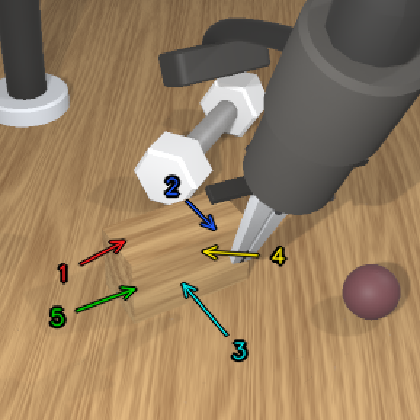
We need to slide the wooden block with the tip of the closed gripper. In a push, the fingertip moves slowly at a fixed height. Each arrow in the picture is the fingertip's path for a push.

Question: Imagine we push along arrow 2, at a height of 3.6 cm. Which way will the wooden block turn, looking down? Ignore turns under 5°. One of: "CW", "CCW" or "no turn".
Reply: CW
